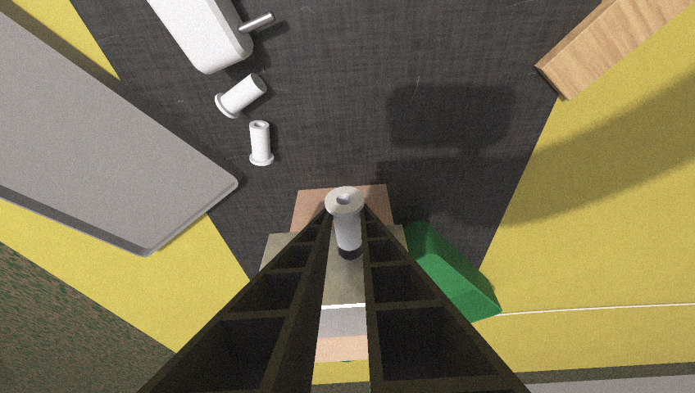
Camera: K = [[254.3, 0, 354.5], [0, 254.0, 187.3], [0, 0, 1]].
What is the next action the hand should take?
It's lined up and straight, so guide it straight in.

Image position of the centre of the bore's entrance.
[350, 248]

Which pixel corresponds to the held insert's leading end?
[349, 240]

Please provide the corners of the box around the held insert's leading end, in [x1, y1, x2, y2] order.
[337, 230, 362, 250]

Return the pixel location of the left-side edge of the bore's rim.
[338, 250]

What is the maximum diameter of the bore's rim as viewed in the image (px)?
25

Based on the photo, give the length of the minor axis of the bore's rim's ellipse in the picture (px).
21

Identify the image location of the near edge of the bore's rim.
[352, 259]

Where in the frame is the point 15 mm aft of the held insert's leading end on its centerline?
[346, 218]

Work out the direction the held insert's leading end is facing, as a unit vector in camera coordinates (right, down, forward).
[0.07, 0.76, 0.65]

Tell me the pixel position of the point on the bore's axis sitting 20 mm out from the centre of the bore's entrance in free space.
[347, 220]

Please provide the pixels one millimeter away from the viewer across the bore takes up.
1.7

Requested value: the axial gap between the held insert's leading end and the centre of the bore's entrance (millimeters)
6.4

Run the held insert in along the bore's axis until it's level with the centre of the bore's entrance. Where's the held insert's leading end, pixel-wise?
[350, 248]

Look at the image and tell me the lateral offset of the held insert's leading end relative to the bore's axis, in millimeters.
0.1
